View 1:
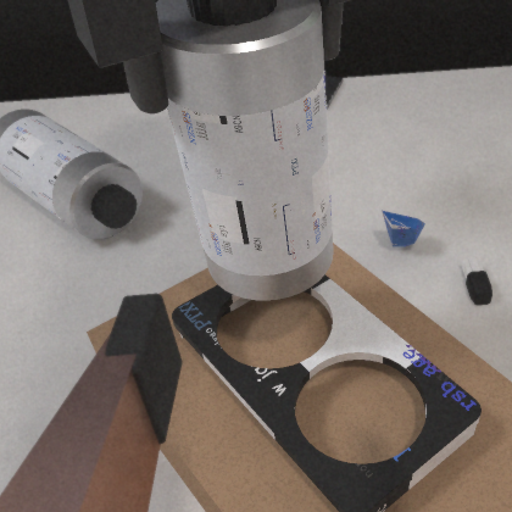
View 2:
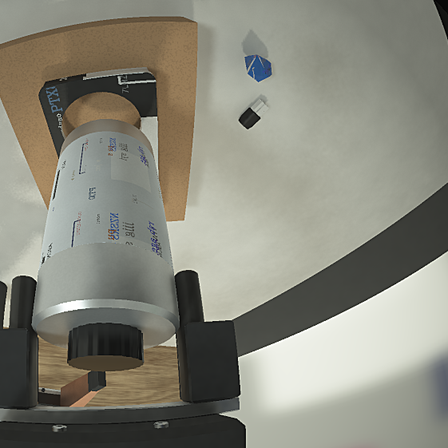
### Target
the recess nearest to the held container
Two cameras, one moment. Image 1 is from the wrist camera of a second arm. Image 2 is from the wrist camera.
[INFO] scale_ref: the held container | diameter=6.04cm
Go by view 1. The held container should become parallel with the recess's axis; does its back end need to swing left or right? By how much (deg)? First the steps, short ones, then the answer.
Leading end at [270, 256]
50 mm back along its center line: [258, 171]
If it were straight, that would be at [261, 170]
The difference has a component of 3.5 px left
At about 2.37 px/mm, that's 3.5 / 2.37 = 1.5 mm
Its back end leans asin(1.5 / 50) = 2° that way, so its leading end points right
So: Right, 2°

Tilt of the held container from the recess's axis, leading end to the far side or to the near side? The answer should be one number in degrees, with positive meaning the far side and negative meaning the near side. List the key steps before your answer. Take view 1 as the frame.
If it were straight, the held container would be seen about 48° from end-on
It's seen about 47° from end-on
Its back end leans 48 - 47 = 1° to the near side, so its leading end points to the far side
So: 1

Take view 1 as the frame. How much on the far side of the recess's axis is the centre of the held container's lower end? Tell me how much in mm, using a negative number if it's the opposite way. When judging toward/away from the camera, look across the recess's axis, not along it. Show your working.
View 1: leading end at [270, 256], recess at [274, 321]
View 2: leading end at [106, 157], recess at [101, 127]
Let g be the gap along the axis, d the offset away from view 1's camera, and s the offset to the right in view 1
s ≈ 2.1 mm
In view 1 it looks 31.1 mm out along the axis: 0.67 g + 0.75 d = 31.1
In view 2 it looks 20.2 mm out along the axis: 0.47 g - 0.8 d + 0.37 s = 20.2
Solving: g = 44.4 mm, d = 1.8 mm
So: 1.8

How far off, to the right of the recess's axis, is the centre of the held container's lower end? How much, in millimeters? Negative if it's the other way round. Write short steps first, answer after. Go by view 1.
Leading end at [270, 256], recess at [274, 321]
Gap along the axis ≈ 44.5 mm
Pushed straight in, it lands at [277, 318]
Its miss has a component of 3.9 px right
Scale that way ≈ 1.89 px/mm
Offset = 3.9 / 1.89 = 2.1 mm
So: 2.1

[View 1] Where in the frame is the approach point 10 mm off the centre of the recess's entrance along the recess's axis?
[272, 308]

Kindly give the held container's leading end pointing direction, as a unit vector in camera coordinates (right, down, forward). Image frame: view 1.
[0.04, 0.68, 0.73]

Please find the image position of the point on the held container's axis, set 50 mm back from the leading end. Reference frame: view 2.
[106, 209]

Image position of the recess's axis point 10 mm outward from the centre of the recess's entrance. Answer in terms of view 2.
[101, 133]

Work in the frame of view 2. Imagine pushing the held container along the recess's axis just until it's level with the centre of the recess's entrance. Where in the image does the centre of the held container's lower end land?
[105, 126]
